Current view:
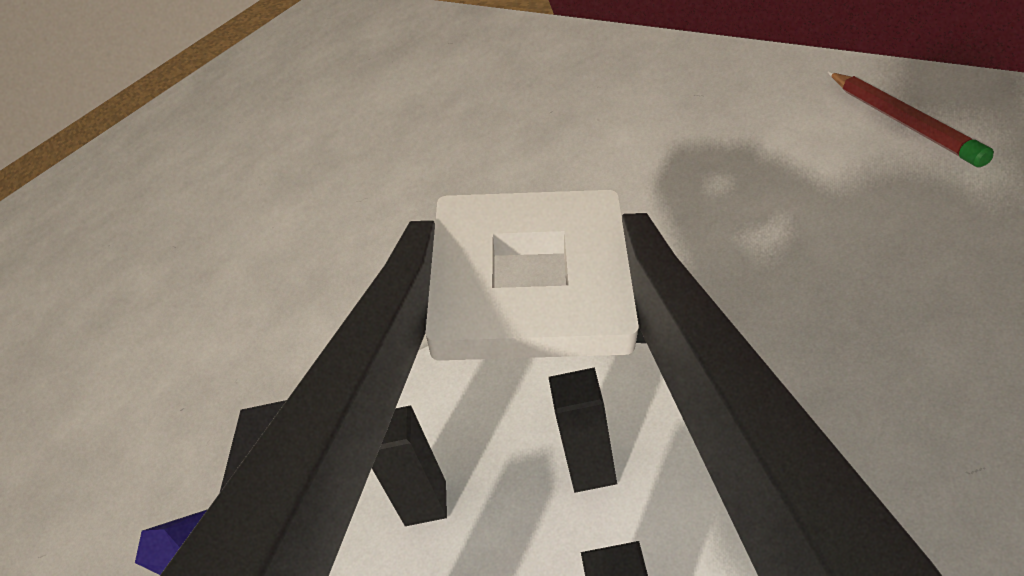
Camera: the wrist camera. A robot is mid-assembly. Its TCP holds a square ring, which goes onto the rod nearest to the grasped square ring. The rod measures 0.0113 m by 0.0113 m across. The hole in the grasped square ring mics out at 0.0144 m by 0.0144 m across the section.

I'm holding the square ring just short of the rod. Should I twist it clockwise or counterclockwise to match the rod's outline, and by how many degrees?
Counterclockwise, 6 degrees.
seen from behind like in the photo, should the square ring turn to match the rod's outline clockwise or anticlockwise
anticlockwise
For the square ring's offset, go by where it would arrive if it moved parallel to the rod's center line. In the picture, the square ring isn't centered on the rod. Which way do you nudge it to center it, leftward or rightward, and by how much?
Rightward, 4 mm
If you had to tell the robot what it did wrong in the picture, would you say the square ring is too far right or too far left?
I'd say it's too far left.
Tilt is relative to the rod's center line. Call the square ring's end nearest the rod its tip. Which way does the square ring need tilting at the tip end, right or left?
Right
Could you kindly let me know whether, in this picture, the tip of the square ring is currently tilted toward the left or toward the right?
The tip is tilted toward the left.
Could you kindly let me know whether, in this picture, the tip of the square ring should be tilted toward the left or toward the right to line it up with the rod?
The tip should be tilted toward the right.
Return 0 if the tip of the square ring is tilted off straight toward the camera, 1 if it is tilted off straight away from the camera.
1
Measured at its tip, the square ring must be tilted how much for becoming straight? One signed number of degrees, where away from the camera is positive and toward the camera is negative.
-9°
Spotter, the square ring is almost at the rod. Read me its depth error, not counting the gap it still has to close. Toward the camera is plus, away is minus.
-1 mm
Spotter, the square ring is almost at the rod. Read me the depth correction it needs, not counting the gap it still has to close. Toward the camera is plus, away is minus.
+1 mm
